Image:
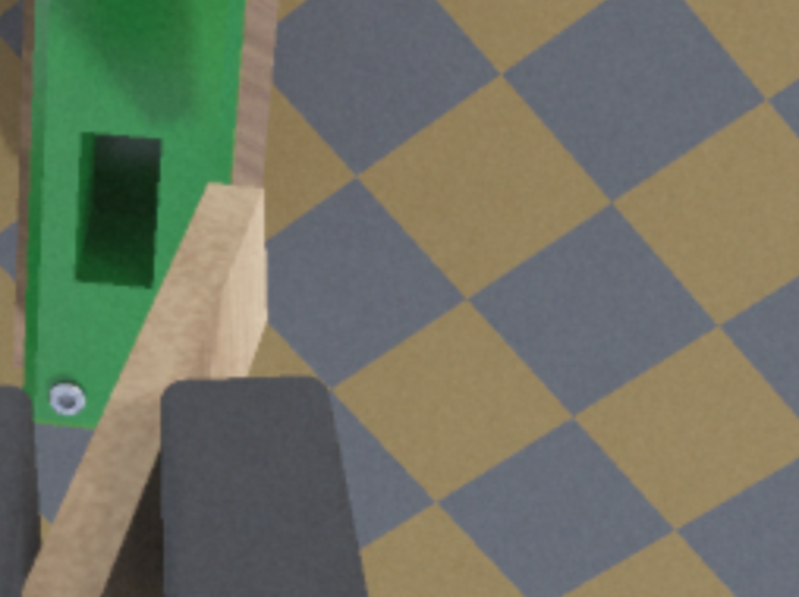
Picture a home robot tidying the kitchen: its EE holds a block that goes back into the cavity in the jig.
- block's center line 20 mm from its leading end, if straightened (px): (231, 359)
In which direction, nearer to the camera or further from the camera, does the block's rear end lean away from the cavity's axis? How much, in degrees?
further, 5.2 degrees
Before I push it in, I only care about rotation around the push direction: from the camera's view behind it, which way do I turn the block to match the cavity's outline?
Clockwise
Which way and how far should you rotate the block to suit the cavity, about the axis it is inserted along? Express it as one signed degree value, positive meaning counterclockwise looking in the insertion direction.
-5.3°
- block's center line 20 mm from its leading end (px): (191, 367)
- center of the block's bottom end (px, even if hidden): (240, 246)
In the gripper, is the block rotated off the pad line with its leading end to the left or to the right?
right
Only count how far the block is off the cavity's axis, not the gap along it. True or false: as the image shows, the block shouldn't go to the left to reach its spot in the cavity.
False
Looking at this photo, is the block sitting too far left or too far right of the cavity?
It's sitting too far right.
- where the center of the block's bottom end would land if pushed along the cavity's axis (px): (246, 176)
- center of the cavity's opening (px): (117, 211)
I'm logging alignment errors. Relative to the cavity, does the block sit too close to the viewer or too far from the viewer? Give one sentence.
It sits too close to the viewer.
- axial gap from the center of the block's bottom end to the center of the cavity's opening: 15.4 mm
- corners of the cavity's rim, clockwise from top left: (80, 131), (162, 138), (152, 289), (73, 281)
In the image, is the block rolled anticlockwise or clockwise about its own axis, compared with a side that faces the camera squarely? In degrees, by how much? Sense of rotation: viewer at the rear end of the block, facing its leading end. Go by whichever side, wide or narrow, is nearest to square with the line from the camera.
anticlockwise, 19.9 degrees
